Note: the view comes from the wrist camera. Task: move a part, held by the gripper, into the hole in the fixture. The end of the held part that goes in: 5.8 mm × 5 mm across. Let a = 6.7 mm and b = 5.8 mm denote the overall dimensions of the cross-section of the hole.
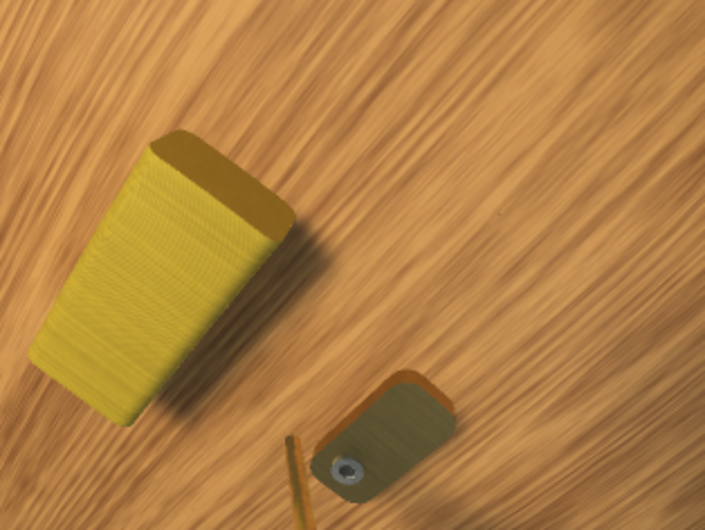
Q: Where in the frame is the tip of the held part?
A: (291,441)
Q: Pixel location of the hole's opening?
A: (347,471)
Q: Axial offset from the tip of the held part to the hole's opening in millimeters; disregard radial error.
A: 24 mm
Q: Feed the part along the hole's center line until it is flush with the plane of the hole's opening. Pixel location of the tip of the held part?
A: (303,401)
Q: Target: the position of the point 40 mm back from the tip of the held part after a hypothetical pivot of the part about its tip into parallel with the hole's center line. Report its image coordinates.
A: (264,527)
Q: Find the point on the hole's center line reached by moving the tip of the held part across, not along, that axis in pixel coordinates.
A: (339,514)
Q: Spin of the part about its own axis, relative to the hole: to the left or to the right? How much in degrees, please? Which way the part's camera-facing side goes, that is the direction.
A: Hard to tell from this view: somewhere between 14° left and 30° right. I'd look again from closer, or from another side.
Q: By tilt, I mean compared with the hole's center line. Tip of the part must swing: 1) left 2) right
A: 2
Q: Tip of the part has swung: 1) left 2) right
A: 1
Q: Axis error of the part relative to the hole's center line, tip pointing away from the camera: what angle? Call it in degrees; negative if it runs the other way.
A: 8
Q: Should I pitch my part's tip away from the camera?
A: No.
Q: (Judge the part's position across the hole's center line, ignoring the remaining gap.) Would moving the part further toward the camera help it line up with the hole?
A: No
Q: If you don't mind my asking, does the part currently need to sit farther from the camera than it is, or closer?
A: farther
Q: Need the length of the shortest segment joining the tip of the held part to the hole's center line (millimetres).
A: 34 mm
